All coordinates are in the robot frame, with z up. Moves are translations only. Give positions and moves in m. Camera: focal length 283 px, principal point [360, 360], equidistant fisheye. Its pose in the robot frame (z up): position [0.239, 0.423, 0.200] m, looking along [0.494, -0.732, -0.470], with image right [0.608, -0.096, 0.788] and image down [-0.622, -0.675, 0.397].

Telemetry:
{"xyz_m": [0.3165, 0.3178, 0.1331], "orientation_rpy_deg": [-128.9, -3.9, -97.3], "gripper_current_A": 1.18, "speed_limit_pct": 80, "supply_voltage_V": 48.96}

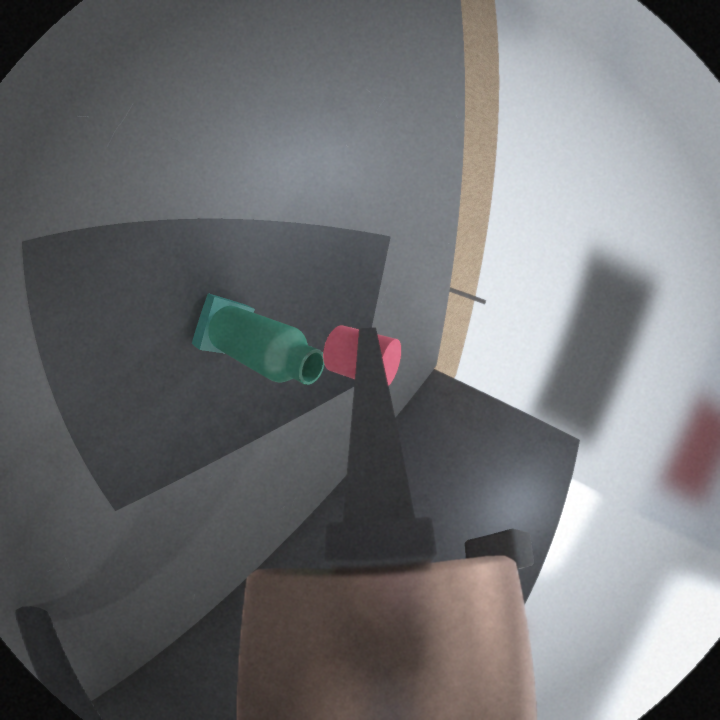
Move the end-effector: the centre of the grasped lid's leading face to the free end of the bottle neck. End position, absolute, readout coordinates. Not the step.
[0.3045, 0.3073, 0.1229]
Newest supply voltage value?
48.96 V
